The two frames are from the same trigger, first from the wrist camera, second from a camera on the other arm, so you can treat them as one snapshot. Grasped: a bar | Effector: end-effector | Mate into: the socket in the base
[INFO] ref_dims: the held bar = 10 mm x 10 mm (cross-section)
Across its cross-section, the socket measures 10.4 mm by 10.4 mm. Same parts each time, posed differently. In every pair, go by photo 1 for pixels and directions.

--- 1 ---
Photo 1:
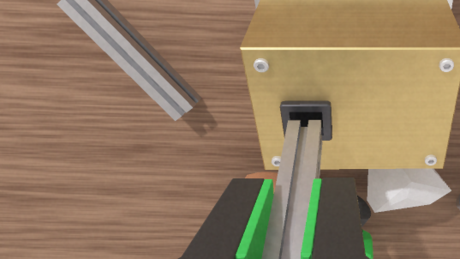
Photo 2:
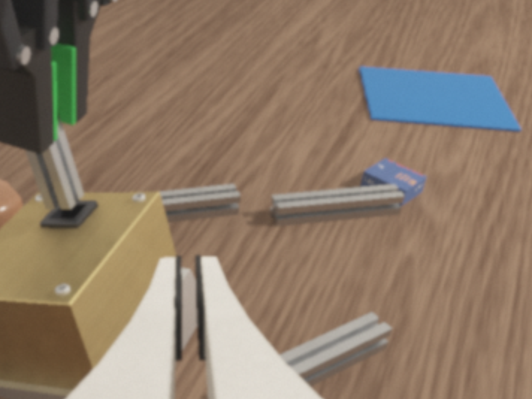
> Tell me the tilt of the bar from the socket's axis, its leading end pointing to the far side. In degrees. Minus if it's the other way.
0
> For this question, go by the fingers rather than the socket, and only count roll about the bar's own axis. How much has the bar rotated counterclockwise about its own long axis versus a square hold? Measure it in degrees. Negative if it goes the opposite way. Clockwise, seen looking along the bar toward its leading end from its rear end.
0
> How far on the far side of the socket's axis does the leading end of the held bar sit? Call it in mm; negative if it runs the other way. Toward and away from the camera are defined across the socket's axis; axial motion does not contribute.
0.0
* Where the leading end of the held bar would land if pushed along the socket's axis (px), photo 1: (306, 124)
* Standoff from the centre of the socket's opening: 3.7 mm

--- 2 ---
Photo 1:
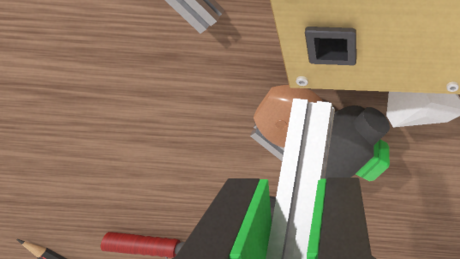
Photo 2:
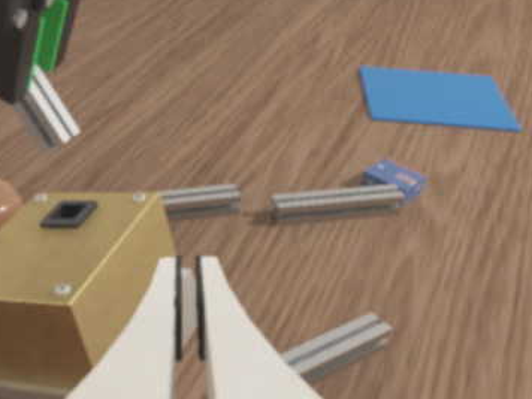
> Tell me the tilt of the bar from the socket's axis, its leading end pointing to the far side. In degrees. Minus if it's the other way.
-24
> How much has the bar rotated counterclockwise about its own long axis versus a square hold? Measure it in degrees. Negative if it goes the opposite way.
3
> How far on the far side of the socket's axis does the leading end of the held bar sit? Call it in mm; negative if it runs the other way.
-4.6
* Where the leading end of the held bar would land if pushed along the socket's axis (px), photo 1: (324, 38)
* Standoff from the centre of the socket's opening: 24.6 mm
